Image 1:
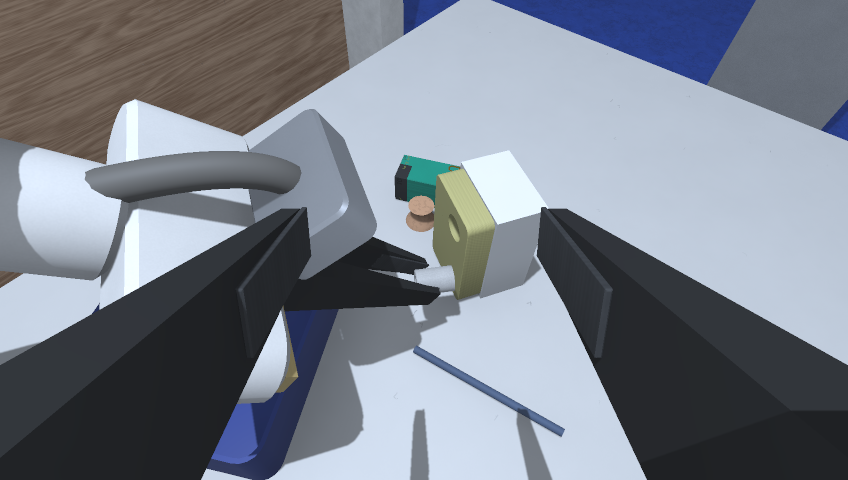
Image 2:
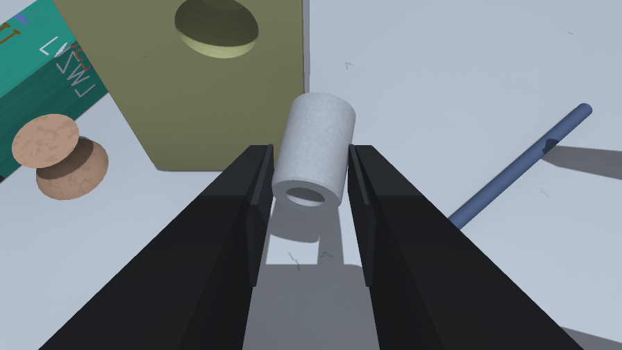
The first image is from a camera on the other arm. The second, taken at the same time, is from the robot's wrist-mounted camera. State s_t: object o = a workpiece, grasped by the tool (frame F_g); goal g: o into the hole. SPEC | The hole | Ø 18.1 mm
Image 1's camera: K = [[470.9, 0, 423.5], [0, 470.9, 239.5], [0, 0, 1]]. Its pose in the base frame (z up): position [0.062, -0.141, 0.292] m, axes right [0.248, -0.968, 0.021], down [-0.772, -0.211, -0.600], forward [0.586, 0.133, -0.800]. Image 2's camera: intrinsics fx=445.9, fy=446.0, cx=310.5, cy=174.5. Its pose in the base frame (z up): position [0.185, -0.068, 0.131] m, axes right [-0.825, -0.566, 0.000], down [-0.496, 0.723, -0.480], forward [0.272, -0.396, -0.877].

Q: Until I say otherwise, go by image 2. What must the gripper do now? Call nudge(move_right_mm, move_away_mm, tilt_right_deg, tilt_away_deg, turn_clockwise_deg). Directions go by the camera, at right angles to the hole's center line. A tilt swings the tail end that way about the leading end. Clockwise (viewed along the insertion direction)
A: nudge(-25.4, -15.6, 11, -1, 0)
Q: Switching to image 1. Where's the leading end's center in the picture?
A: (452, 278)
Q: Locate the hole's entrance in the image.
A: (454, 228)
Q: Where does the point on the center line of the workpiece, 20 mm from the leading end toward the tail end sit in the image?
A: (420, 282)
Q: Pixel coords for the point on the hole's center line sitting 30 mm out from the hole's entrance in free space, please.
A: (408, 240)
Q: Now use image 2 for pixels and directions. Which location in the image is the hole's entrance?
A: (217, 28)
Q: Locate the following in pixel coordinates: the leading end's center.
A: (323, 113)
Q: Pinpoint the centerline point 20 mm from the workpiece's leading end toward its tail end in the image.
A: (307, 184)
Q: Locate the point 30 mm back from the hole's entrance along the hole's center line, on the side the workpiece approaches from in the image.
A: (201, 144)
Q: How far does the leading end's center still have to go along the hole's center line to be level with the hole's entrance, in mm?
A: 9 mm
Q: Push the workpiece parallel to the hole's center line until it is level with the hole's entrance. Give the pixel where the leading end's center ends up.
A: (322, 83)
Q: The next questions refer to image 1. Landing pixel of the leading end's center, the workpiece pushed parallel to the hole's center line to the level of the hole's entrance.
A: (466, 273)
